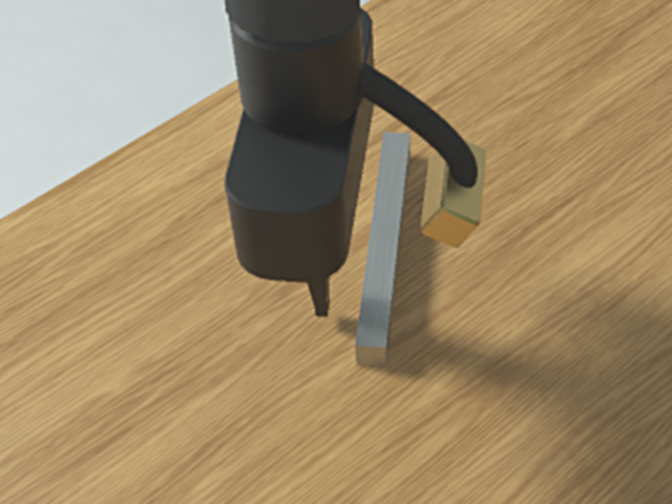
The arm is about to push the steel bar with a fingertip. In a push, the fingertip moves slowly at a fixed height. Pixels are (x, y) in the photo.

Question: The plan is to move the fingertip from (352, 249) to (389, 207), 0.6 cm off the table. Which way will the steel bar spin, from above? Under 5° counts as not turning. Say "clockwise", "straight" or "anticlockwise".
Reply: clockwise
